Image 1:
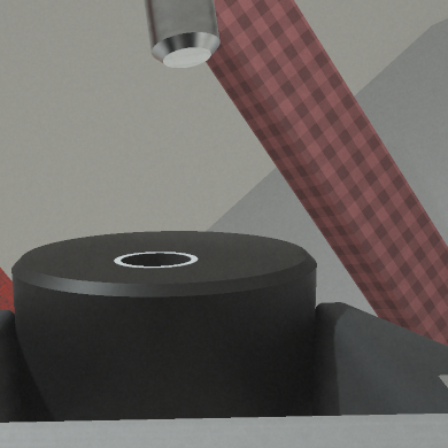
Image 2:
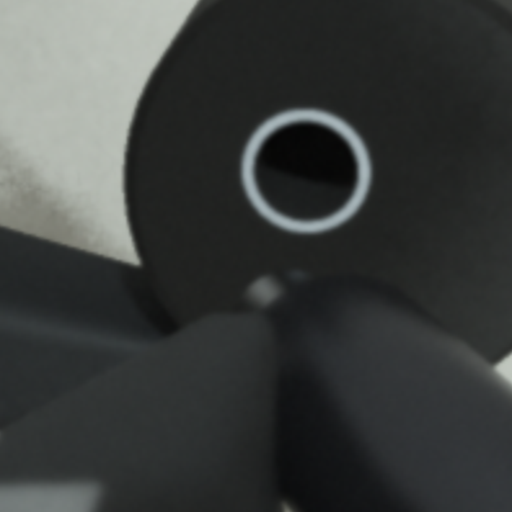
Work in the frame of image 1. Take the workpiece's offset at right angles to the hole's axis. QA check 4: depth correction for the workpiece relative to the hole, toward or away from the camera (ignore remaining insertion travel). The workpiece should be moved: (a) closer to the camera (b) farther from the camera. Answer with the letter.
a
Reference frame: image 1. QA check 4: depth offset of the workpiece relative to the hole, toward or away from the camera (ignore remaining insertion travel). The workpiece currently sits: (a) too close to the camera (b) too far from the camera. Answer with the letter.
b
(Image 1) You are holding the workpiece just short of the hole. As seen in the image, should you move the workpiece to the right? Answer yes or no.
No
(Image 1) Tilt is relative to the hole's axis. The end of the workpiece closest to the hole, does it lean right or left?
It leans right.
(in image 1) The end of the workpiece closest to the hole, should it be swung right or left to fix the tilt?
It should be swung left.
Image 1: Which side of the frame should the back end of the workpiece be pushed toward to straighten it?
Right
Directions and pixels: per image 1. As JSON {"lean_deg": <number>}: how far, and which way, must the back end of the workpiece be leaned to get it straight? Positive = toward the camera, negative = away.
{"lean_deg": 19}
